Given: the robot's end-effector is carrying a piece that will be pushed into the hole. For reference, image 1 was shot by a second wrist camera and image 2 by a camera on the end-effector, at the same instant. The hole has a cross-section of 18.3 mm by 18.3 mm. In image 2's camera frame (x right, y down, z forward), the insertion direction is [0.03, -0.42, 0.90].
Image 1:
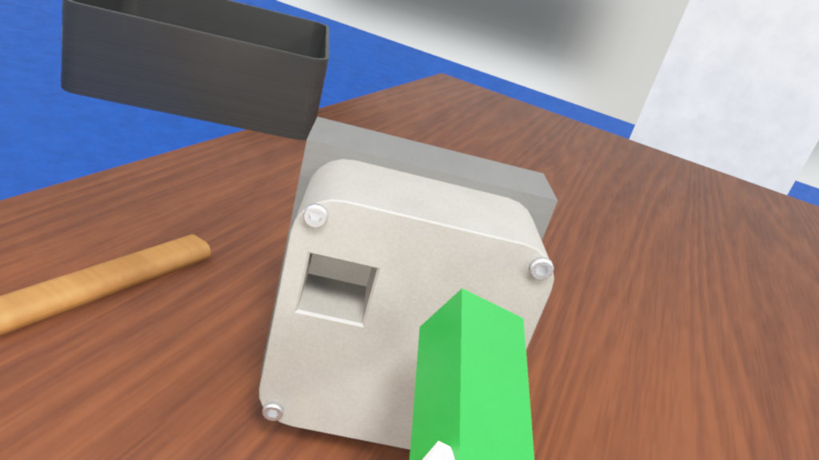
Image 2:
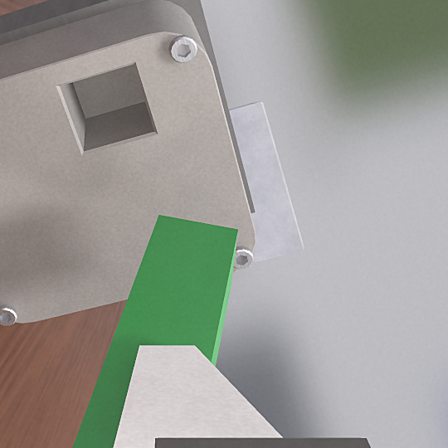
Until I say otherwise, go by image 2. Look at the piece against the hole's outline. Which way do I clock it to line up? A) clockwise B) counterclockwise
B
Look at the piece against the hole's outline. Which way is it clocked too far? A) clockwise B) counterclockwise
A
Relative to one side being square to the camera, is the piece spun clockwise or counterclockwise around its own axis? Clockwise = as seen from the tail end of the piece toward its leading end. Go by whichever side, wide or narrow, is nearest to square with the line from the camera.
Counterclockwise
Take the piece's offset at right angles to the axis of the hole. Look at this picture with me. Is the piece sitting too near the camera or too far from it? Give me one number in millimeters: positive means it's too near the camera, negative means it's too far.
-30.7 mm
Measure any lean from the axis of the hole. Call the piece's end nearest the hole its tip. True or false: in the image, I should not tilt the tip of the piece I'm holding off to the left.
False
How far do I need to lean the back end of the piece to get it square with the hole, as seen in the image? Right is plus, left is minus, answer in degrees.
17.3°
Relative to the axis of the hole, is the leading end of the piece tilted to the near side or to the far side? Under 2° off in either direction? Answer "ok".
Near side
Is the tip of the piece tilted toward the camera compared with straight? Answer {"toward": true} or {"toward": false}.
{"toward": true}
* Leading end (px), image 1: (470, 322)
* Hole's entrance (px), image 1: (336, 290)
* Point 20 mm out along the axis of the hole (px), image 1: (327, 334)
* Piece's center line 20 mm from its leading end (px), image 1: (470, 394)
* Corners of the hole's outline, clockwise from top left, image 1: (309, 254), (377, 269), (361, 324), (297, 310)
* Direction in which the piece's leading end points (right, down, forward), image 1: [0.08, -0.69, 0.72]
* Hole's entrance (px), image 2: (107, 110)
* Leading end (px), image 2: (195, 252)
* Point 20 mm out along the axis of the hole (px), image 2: (108, 147)
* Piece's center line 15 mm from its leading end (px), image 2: (182, 297)
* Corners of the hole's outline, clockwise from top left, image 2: (59, 87), (133, 65), (154, 132), (83, 152)
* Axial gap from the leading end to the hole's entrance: 18.3 mm
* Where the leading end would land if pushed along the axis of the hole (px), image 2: (186, 210)
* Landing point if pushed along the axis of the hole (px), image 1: (464, 283)
